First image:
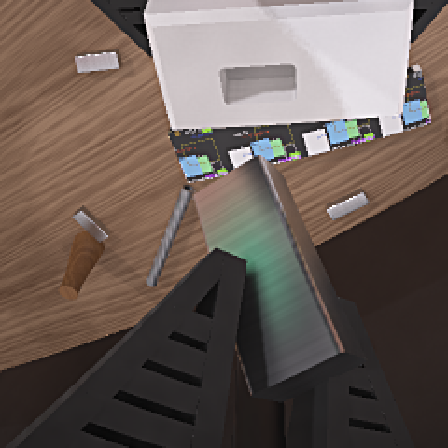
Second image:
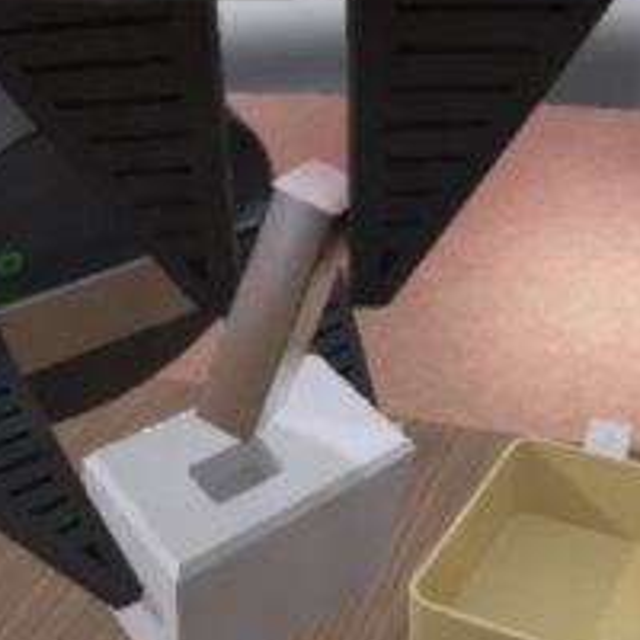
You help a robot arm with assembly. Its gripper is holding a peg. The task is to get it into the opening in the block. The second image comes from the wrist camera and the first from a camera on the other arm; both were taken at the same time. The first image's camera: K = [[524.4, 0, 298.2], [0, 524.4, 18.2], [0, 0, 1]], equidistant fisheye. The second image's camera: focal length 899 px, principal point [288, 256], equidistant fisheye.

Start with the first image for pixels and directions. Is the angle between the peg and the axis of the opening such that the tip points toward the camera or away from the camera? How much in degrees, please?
Away, 1 deg

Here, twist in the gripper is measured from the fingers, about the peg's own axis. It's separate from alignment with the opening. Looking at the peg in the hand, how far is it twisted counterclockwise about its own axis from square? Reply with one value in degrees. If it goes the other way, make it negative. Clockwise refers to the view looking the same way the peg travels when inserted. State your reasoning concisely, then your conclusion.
Across its tip, its midline runs from [206, 207] to [273, 165]
Square in the fingers, that would run from [218, 212] to [261, 159]
So it's rolled about 25° clockwise
Final answer: -25

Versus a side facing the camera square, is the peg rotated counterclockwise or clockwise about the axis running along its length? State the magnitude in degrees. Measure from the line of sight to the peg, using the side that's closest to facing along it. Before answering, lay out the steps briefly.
Across its tip, its midline runs from [206, 207] to [273, 165]
Square to the camera, that would run from [199, 199] to [278, 174]
So it's rolled about 22° counterclockwise
Final answer: Counterclockwise, 22 deg

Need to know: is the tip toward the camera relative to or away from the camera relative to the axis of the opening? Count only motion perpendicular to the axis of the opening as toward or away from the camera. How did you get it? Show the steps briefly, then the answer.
The first image: tip at [239, 187], opening at [258, 85]
The second image: tip at [242, 407], opening at [237, 468]
Let g be the gap along the axis, d the offset away from the first image's camera, and s the offset to the right in the first image
s ≈ -2.8 mm
In the first image it looks 15.2 mm out along the axis: 0.64 g + 0.77 d + 0.02 s = 15.2
In the second image it looks 7.7 mm out along the axis: 0.63 g - 0.66 d + 0.41 s = 7.7
Solving: g = 18.6 mm, d = 4.4 mm
Final answer: Away

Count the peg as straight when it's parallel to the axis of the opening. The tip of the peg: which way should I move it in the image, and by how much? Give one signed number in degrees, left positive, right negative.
-16°

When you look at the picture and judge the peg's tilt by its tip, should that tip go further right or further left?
The tip should go further right.

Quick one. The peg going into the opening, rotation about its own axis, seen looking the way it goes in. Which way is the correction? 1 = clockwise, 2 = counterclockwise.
1

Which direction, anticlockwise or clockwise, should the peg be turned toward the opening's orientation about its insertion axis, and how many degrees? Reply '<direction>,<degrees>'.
clockwise,27
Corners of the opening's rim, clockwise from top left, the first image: [218, 68], [295, 63], [297, 100], [224, 105]
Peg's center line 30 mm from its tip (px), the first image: [307, 371]
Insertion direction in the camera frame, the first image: [-0.06, -0.53, 0.84]
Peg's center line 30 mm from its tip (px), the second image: [320, 194]
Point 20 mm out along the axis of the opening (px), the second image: [245, 369]
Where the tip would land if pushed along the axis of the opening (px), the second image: [235, 497]
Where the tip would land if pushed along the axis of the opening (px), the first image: [242, 104]
